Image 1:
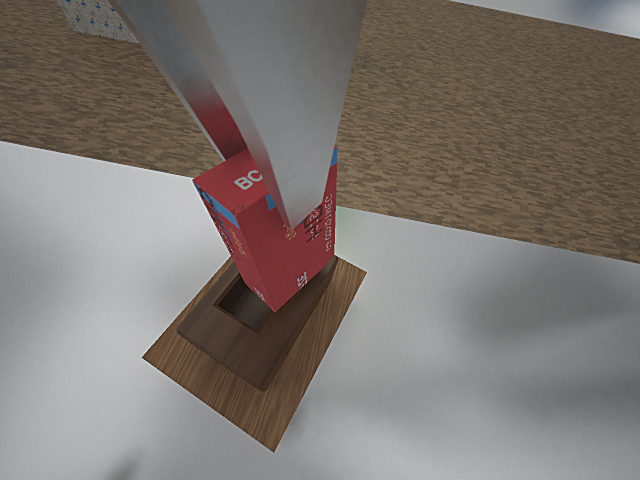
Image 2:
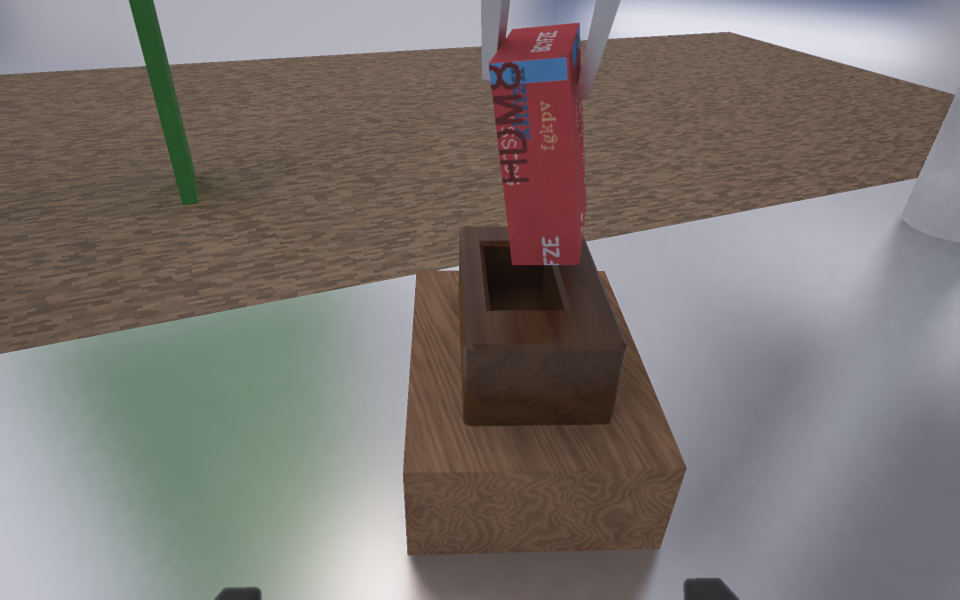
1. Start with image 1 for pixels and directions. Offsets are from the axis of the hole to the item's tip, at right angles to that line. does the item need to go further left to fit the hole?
yes
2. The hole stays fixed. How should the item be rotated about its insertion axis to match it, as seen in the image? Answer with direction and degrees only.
counterclockwise 14 degrees
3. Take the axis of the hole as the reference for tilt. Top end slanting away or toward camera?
away
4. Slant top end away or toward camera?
toward
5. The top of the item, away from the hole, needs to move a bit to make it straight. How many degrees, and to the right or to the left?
7° to the right
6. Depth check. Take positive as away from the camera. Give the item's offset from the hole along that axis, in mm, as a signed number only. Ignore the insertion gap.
+1
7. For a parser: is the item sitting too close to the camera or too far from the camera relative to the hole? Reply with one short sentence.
It is too far from the camera.
